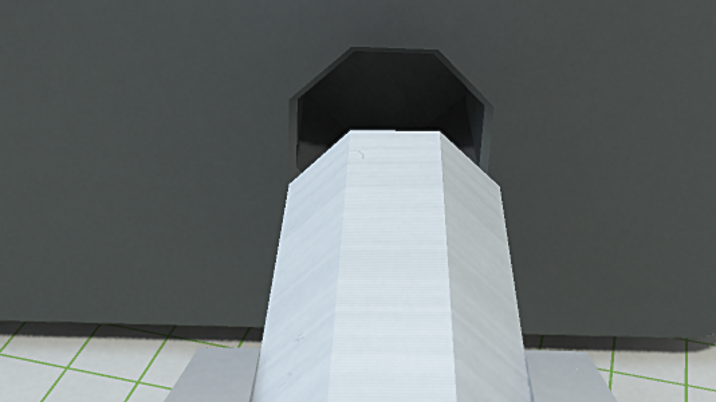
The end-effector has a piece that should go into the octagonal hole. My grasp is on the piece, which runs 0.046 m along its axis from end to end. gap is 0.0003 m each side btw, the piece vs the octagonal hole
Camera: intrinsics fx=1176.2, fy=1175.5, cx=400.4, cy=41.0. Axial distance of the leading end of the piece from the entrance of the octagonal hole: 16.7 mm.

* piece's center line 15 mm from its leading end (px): (392, 331)
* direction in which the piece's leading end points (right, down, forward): [0.00, -0.40, 0.92]
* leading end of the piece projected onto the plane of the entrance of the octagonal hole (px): (390, 131)
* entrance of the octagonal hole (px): (389, 140)
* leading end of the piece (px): (394, 222)
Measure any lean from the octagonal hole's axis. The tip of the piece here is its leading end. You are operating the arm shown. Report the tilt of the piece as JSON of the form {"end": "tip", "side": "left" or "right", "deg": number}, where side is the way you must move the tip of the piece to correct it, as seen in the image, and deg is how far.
{"end": "tip", "side": "left", "deg": 2}
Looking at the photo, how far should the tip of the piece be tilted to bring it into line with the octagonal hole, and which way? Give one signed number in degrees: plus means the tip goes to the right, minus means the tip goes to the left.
-2°
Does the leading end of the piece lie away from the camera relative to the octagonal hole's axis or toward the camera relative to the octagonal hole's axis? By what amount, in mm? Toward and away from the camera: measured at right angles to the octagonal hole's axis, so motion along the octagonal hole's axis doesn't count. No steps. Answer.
1.0 mm toward
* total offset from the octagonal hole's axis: 1.0 mm
